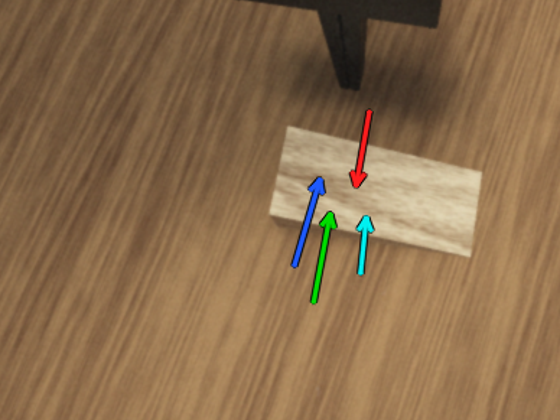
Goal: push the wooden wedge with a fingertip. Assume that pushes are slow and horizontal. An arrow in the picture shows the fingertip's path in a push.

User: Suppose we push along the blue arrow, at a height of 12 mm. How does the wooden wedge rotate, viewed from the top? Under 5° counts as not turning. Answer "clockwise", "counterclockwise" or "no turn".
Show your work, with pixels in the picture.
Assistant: The push goes from [294, 265] to [319, 179].
In the picture, it goes mostly up.
The center of mass is at [354, 191].
The push's line passes left of the center of mass.
Pushing up, left of the center of mass, turns it clockwise.
Answer: clockwise
